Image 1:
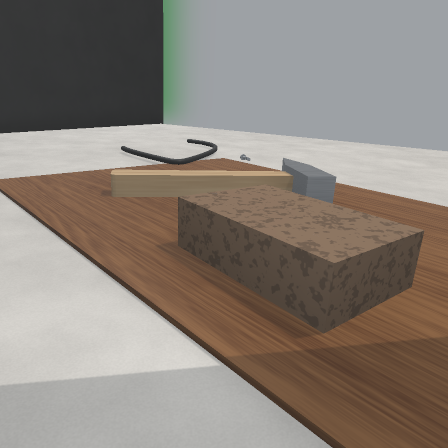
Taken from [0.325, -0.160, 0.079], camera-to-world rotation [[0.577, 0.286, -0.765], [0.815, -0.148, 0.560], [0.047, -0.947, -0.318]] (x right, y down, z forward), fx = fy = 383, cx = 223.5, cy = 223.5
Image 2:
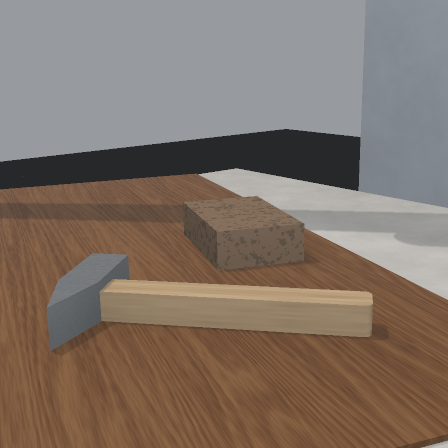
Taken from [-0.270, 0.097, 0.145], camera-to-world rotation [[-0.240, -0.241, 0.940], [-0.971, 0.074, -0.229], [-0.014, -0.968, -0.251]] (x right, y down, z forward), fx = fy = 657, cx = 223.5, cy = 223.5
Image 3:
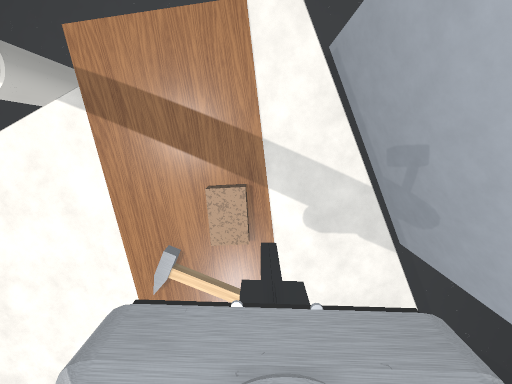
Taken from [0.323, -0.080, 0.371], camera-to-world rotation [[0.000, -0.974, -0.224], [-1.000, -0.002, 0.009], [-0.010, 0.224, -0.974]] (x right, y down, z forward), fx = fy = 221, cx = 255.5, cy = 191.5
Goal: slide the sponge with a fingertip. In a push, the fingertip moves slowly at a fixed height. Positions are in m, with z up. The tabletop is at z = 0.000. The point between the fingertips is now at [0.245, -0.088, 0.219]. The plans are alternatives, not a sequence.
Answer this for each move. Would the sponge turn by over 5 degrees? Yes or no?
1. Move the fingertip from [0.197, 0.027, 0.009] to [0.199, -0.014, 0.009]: No
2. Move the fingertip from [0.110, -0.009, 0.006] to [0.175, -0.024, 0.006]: No
